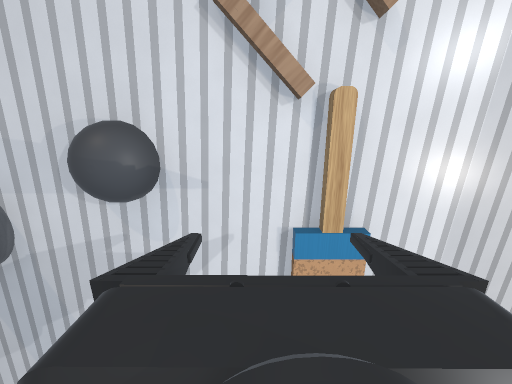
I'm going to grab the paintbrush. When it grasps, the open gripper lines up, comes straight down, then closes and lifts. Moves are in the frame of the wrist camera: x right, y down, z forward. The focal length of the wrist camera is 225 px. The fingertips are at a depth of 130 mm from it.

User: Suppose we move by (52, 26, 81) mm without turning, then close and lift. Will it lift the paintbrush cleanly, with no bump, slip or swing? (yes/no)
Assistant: yes
